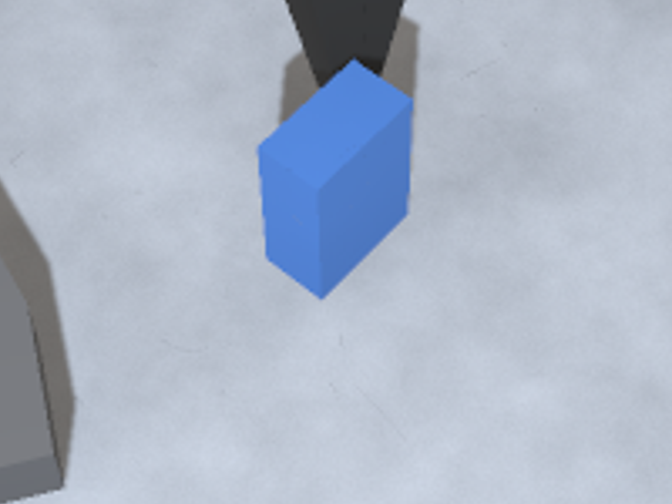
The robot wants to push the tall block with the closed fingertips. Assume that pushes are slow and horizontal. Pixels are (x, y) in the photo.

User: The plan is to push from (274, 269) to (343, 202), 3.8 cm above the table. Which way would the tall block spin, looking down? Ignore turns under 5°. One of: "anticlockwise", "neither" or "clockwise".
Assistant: anticlockwise
